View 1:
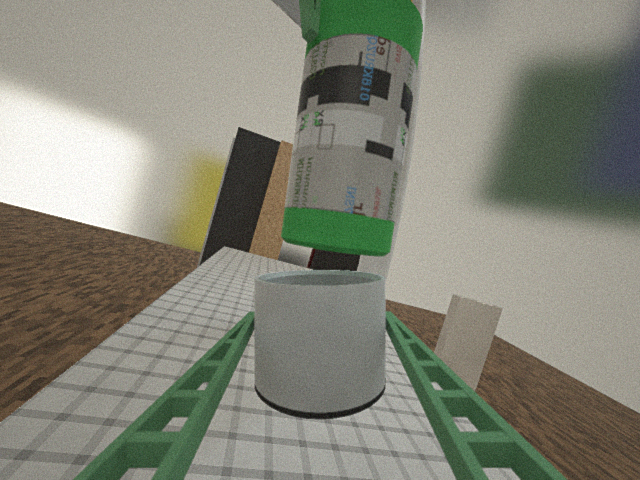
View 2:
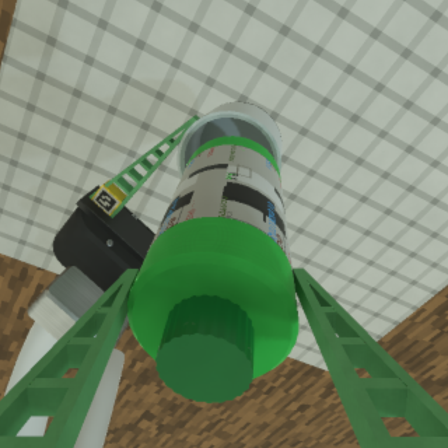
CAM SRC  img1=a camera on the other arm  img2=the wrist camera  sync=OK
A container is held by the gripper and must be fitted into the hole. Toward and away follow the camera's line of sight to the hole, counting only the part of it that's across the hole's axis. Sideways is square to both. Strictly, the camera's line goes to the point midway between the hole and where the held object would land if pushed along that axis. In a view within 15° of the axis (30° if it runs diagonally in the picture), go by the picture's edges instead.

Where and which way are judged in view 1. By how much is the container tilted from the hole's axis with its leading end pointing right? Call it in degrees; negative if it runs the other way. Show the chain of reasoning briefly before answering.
Leading end at (334, 248)
50 mm back along its center line: (350, 130)
If it were straight, that would be at (334, 131)
The difference has a component of 16.6 px right
At about 2.37 px/mm, that's 16.6 / 2.37 = 7.0 mm
Its rear end leans asin(7.0 / 50) = 8° that way, so its leading end points left
Answer: -8

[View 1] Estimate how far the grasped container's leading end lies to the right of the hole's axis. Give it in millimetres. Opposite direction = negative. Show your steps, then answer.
Leading end at (334, 248), hole at (319, 276)
Gap along the axis ≈ 11.9 mm
Pushed straight in, it lands at (334, 276)
Its miss has a component of 14.5 px right
Scale that way ≈ 2.35 px/mm
Offset = 14.5 / 2.35 = 6.2 mm
Answer: 6.2

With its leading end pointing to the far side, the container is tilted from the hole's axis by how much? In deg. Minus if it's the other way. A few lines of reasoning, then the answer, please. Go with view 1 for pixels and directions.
If it were straight, the container would be seen about 89° from end-on
It's seen about 87° from end-on
Its rear end leans 89 - 87 = 2° to the near side, so its leading end points to the far side
Answer: 2

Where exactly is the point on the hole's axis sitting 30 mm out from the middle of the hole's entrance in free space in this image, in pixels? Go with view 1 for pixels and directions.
(319, 205)

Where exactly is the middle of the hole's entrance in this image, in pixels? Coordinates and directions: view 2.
(227, 163)

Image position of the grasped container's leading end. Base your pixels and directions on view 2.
(232, 179)

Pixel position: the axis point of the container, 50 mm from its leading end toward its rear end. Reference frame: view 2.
(223, 238)

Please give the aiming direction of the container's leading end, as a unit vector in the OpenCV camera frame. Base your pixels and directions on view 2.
[0.12, -0.40, 0.91]

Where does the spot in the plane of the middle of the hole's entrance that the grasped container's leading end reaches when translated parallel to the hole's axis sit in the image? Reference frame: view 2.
(235, 172)
